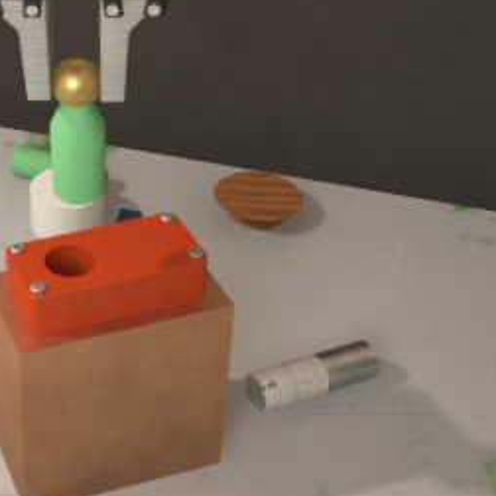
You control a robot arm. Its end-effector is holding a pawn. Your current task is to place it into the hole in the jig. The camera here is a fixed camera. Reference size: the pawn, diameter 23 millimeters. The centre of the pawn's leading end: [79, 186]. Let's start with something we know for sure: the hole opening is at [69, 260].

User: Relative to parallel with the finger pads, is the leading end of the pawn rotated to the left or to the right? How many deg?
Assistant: Left, 1°
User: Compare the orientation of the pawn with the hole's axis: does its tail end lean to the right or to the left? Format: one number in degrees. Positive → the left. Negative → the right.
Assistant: 1
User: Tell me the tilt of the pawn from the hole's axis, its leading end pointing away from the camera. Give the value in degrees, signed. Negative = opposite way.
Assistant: 12
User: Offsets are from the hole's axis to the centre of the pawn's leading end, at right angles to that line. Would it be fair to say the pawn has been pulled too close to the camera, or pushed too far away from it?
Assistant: pulled
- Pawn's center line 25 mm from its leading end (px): [78, 145]
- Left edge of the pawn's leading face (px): [54, 186]
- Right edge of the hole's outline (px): [96, 261]
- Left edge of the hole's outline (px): [43, 260]
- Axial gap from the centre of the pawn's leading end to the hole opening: 44.0 mm
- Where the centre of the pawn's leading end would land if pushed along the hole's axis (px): [79, 266]
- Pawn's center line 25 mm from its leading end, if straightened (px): [79, 137]
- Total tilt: 12°
